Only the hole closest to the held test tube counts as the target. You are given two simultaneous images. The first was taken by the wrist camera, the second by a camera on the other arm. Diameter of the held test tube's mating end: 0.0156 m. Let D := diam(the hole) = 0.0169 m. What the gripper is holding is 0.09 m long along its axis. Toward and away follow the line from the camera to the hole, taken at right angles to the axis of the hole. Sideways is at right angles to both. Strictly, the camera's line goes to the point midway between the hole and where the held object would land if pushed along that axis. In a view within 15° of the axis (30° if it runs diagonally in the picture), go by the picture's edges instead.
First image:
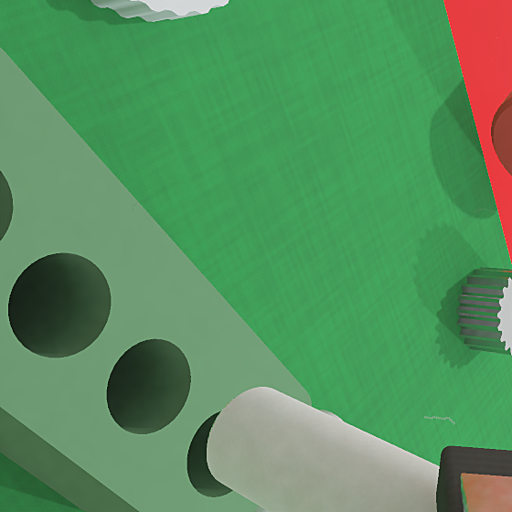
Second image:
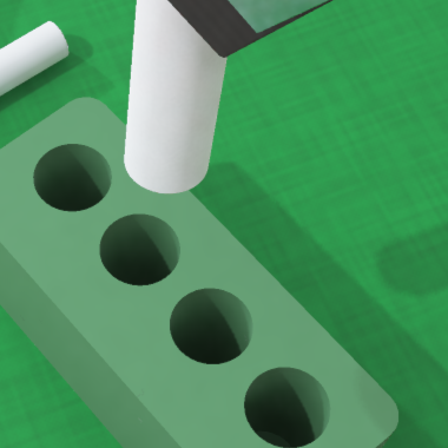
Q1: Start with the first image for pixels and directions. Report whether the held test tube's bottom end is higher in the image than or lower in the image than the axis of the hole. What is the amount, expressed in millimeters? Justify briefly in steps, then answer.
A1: Tip at [245, 433], hole at [150, 386]
Gap along the axis ≈ 29.7 mm
Pushed straight in, it lands at [131, 404]
Its miss has a component of 22.3 px down in the image
Scale that way ≈ 5.92 px/mm
Offset = 22.3 / 5.92 = 3.8 mm
Final answer: lower, 3.8 mm

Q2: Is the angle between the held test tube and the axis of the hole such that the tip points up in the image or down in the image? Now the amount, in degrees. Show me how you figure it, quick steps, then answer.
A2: Tip at [245, 433]
20 mm back along its center line: [338, 482]
If it were straight, that would be at [342, 458]
The difference has a component of 24.7 px down in the image
At about 7.52 px/mm, that's 24.7 / 7.52 = 3.3 mm
Its rear end leans asin(3.3 / 20) = 9° that way, so its tip points up in the image
Final answer: up, 9 deg

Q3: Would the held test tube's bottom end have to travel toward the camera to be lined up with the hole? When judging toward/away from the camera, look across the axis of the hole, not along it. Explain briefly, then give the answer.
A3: The first image: tip at [245, 433], hole at [150, 386]
The second image: tip at [165, 164], hole at [139, 249]
Let g be the gap along the axis, d the offset away from the first image's camera, and s the offset downward in the first image
s ≈ 3.8 mm
In the first image it looks 15.3 mm out along the axis: 0.59 g + 0.81 d - 0.02 s = 15.3
In the second image it looks 3.9 mm across the axis (right is positive): -0.91 d + 0.41 s = 3.9
Solving: g = 29.6 mm, d = -2.6 mm
Final answer: no
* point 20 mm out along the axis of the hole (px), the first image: [224, 403]
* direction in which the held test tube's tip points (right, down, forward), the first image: [-0.80, -0.21, 0.57]
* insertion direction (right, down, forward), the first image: [-0.82, -0.04, 0.56]
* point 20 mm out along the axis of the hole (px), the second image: [142, 200]
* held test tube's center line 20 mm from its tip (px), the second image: [175, 86]
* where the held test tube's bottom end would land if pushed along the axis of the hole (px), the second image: [159, 240]
